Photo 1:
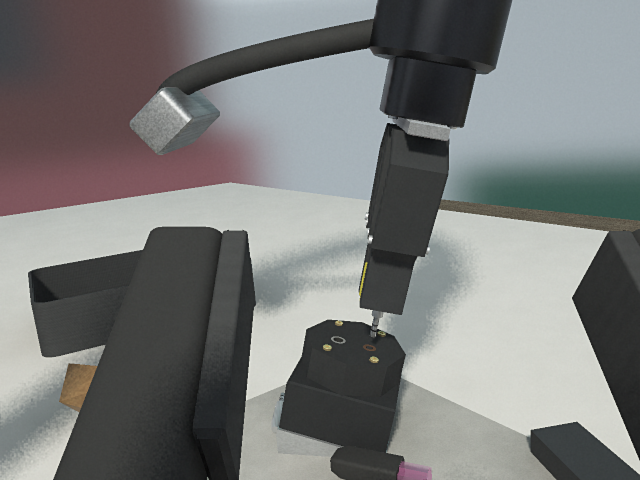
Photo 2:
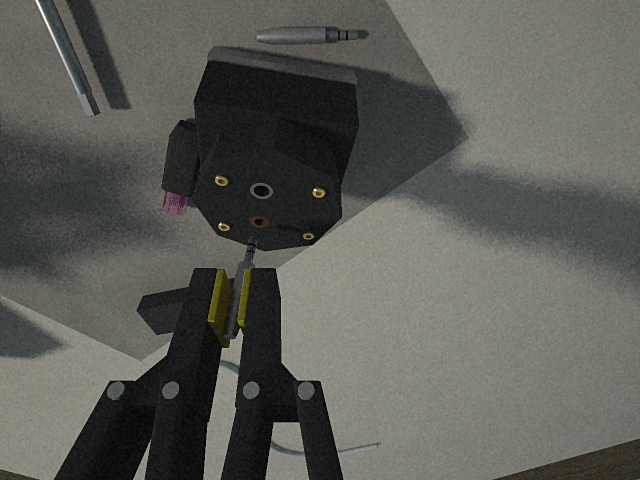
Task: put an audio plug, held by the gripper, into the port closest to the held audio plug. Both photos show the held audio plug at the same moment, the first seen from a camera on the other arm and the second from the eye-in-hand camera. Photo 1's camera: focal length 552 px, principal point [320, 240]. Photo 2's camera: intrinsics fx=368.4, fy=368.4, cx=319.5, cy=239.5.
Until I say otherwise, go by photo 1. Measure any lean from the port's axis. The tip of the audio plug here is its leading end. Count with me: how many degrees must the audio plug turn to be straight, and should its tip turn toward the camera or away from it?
5 degrees, toward the camera.
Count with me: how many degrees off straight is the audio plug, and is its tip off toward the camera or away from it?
5 degrees, away from the camera.
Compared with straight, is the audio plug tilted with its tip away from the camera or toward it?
It's tilted with its tip away from the camera.
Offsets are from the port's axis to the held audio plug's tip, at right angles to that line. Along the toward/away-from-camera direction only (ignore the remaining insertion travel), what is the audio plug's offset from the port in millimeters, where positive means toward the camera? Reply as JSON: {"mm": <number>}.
{"mm": 1}
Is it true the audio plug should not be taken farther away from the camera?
No
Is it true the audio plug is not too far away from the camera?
Yes
